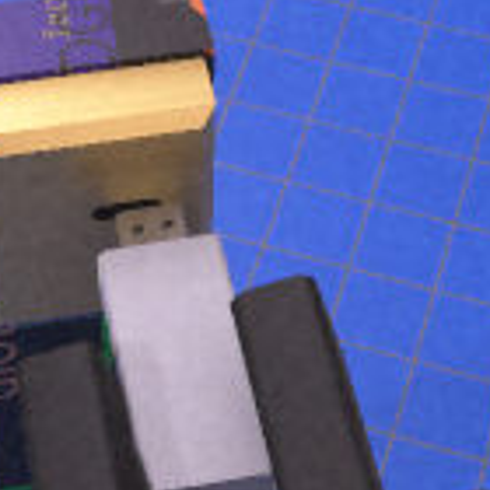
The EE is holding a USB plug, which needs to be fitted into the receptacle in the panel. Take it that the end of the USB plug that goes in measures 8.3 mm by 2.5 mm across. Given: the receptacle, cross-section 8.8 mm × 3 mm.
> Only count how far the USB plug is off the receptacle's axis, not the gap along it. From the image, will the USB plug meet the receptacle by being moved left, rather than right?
Yes
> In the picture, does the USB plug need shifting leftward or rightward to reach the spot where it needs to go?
It needs shifting leftward.
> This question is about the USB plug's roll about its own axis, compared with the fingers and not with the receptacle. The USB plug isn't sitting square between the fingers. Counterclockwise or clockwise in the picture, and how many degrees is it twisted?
Clockwise, 14°
